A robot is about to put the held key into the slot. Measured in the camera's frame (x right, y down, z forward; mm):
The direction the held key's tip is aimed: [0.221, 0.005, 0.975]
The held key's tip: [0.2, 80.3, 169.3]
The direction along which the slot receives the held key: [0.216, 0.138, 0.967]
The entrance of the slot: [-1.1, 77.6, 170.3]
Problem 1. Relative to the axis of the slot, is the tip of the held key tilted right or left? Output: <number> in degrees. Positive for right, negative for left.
0
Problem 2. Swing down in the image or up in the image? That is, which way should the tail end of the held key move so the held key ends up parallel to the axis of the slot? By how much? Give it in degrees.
8° up
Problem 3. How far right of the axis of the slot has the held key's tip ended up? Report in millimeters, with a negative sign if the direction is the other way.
1.3
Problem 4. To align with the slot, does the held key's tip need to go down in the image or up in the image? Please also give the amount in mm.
2.8 mm up
